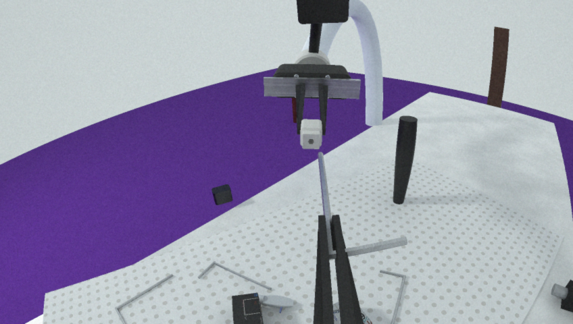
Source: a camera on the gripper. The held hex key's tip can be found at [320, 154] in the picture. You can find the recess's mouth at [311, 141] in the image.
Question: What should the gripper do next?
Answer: Tilt the held hex key's back end 2° left, pivoting on its tip. Twist it 14° clockwise, as seen from its back end. Move the held hex key 6 mm left and 4 mm towards the camera. Then slide it straight in.
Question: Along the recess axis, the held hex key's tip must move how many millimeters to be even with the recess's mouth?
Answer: 11 mm
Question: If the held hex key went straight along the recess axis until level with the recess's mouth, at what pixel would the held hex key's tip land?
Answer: [320, 146]
